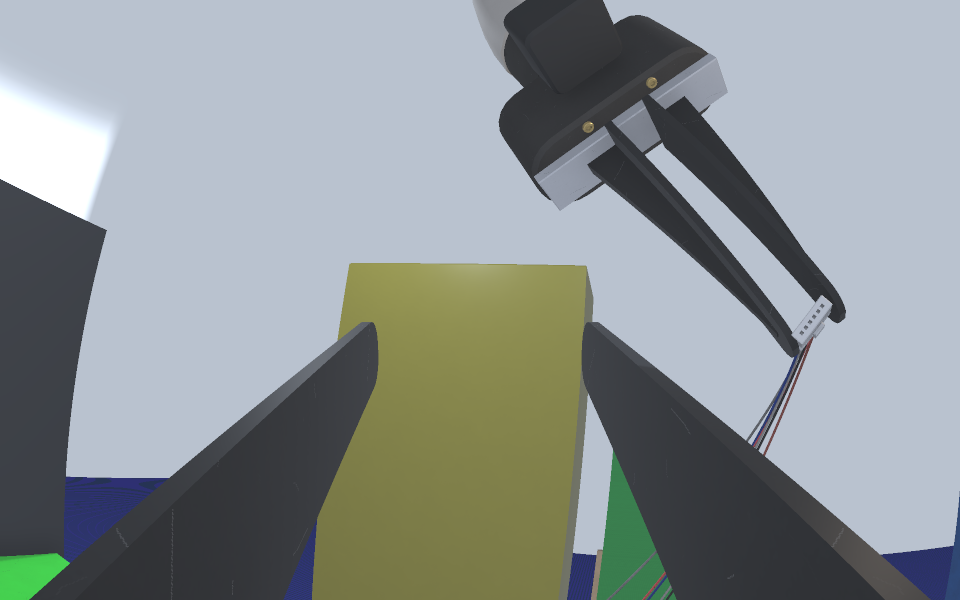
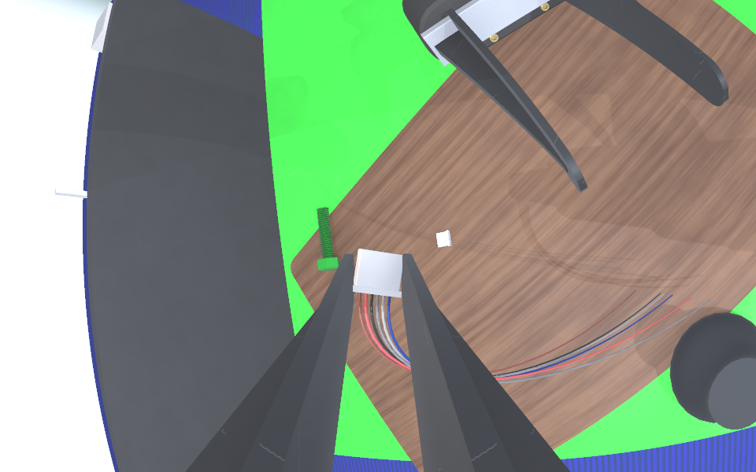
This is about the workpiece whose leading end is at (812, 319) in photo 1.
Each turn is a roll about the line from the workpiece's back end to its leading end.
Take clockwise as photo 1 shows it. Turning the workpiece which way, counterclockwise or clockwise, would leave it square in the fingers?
Clockwise
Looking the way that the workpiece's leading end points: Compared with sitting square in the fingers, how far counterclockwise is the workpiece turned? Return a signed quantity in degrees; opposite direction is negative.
-15
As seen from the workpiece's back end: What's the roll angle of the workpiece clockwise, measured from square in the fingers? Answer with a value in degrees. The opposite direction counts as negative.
15
